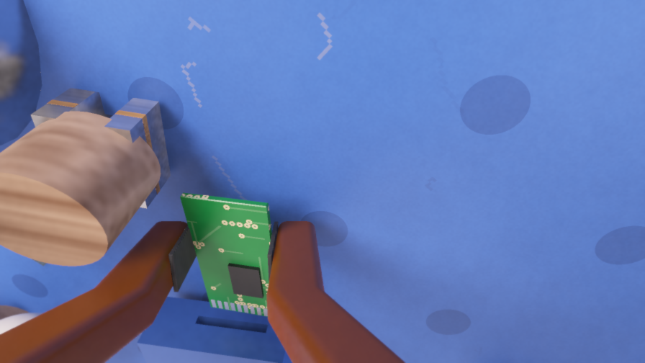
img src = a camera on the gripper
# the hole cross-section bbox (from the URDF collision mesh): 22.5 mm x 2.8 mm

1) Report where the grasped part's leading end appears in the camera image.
[245, 310]

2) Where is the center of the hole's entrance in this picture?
[231, 324]

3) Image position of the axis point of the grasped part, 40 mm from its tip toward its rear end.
[225, 209]

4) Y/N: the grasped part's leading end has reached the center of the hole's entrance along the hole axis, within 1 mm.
No

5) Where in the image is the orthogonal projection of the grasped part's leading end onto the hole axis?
[228, 309]

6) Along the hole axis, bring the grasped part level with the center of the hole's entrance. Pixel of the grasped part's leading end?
[248, 325]

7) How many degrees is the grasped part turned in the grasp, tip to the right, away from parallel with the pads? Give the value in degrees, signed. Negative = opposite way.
1

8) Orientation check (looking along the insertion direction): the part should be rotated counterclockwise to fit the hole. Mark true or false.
True

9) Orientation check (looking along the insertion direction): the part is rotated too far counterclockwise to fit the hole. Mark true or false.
False

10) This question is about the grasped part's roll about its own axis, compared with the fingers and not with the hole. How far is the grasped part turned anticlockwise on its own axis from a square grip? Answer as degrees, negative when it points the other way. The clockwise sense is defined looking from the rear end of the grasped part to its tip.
-11

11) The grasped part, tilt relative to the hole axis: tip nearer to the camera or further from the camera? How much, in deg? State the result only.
0 degrees

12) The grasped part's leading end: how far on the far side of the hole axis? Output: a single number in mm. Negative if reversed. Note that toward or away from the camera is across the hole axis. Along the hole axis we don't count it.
-2.2

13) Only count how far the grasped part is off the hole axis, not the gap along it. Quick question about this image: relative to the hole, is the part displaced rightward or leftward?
It's displaced rightward.
